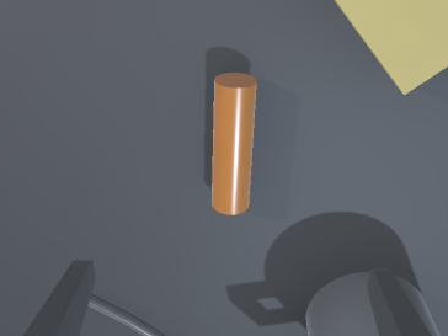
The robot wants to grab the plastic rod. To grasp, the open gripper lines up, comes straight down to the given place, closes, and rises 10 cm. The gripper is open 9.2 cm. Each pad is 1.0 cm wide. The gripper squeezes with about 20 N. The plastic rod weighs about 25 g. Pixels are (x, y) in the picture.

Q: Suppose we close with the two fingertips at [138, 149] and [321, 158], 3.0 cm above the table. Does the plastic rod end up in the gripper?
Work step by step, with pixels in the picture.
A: Way in: clear.
Between the pads: nothing. They close 0.9 cm short of it.
Answer: No.
